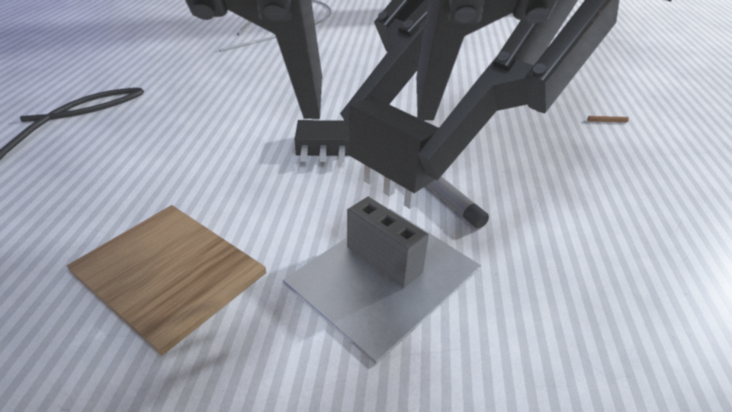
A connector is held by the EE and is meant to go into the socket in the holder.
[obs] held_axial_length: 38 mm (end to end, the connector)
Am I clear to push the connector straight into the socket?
Yes. It's lined up and straight, so guide it straight in.

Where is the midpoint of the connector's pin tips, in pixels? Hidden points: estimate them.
[388, 193]

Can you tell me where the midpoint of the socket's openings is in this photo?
[386, 220]

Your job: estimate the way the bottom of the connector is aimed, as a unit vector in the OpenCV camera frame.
[-0.03, 0.77, 0.64]

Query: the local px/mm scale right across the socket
2.1

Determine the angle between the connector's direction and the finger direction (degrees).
59

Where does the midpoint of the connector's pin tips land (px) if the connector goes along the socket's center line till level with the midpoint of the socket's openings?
[386, 220]

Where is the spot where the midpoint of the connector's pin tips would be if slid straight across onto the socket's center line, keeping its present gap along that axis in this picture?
[388, 193]
